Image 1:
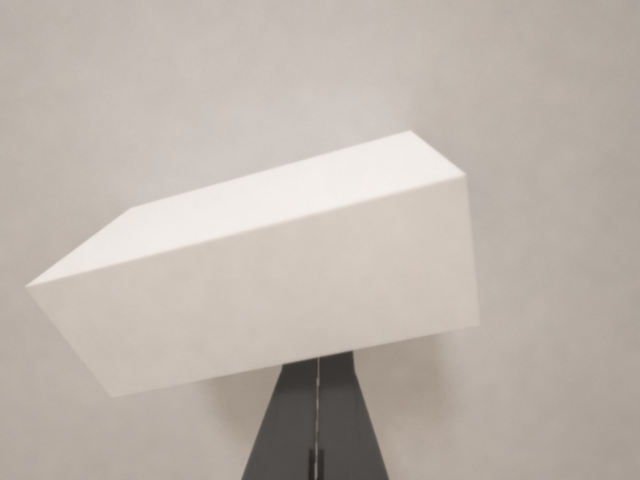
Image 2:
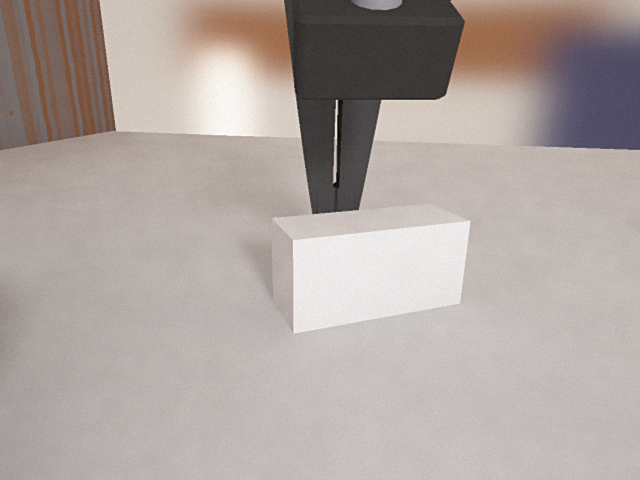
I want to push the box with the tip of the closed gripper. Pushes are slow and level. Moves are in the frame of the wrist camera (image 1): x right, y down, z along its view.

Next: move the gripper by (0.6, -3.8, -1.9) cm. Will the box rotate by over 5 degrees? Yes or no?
Yes

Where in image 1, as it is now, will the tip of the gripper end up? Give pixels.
(342, 223)

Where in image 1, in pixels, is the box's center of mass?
(271, 255)

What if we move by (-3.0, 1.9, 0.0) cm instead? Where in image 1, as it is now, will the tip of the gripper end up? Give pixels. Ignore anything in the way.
(225, 404)

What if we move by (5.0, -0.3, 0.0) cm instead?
(474, 334)

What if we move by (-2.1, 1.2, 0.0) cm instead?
(253, 381)

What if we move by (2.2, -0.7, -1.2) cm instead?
(395, 330)
